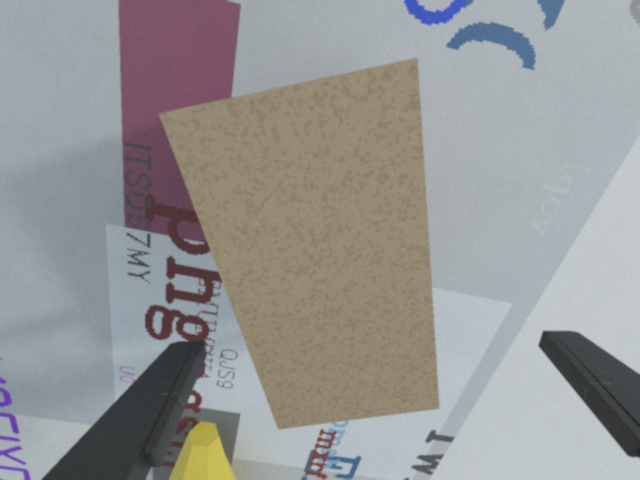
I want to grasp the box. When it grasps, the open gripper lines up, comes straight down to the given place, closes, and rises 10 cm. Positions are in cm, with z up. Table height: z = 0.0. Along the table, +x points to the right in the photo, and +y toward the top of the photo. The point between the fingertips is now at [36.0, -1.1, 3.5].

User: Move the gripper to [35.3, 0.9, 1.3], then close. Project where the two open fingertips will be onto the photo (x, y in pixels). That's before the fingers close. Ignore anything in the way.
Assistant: [193, 234] and [485, 225]

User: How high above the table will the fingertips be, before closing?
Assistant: 1.3 cm

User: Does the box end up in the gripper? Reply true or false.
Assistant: true

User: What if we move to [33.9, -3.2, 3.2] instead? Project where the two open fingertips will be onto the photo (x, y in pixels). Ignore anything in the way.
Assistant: [143, 396] and [433, 389]

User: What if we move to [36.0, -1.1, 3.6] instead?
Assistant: [205, 347] and [540, 338]
